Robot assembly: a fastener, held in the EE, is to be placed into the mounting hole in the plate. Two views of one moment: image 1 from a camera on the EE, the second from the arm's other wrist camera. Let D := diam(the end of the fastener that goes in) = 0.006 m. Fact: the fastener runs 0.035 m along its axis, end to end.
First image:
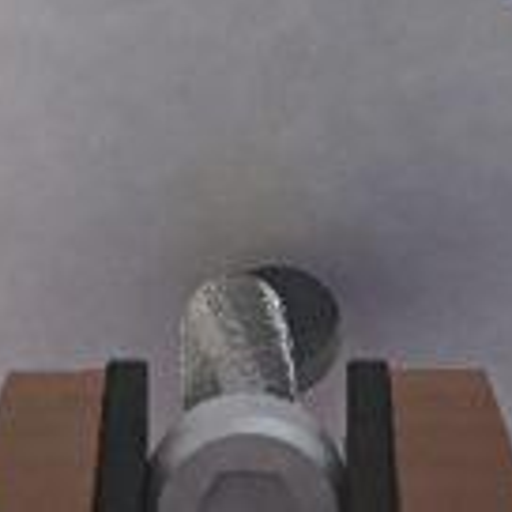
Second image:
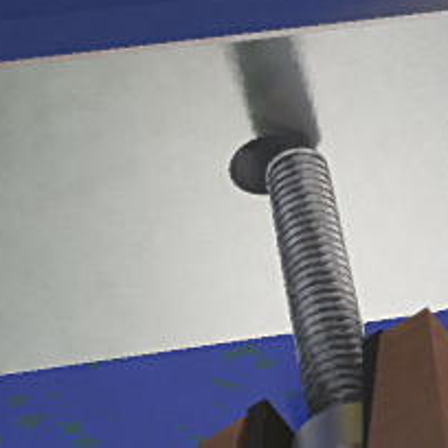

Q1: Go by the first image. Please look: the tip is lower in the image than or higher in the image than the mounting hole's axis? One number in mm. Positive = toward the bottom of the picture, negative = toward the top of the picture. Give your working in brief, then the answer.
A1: Tip at (235, 325), mounting hole at (276, 332)
Gap along the axis ≈ 1.7 mm
Pushed straight in, it lands at (235, 318)
Its miss has a component of 14.6 px toward the top of the picture
Scale that way ≈ 17.96 px/mm
Offset = 14.6 / 17.96 = 0.8 mm
=> -0.8

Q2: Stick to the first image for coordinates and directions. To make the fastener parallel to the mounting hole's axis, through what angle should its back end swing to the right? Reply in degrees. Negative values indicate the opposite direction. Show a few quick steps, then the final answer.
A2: Tip at (235, 325)
30 mm back along its center line: (245, 487)
If it were straight, that would be at (230, 488)
The difference has a component of 14.1 px to the right
At about 21.84 px/mm, that's 14.1 / 21.84 = 0.6 mm
Its back end leans asin(0.6 / 30) = 1° that way, so its tip points to the left
=> -1
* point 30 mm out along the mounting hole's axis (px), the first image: (281, 494)
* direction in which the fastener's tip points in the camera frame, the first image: [-0.06, 0.01, 1.00]
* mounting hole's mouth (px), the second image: (268, 165)
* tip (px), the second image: (296, 170)
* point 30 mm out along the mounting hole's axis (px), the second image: (321, 419)
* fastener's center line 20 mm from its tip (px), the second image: (329, 335)
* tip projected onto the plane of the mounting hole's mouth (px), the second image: (294, 157)
